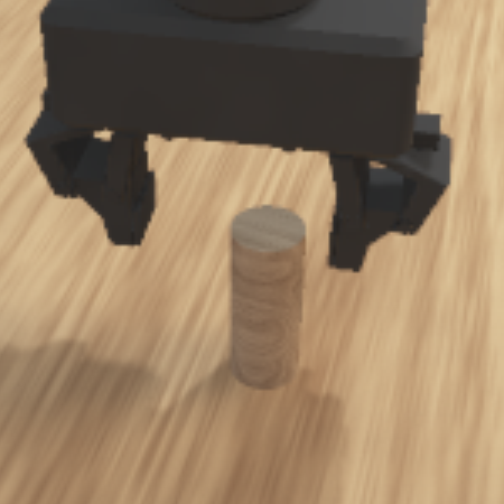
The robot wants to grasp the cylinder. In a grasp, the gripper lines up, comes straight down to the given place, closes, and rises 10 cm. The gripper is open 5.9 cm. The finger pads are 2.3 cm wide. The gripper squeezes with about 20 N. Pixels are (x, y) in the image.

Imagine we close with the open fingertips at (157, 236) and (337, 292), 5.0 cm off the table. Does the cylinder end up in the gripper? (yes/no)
yes
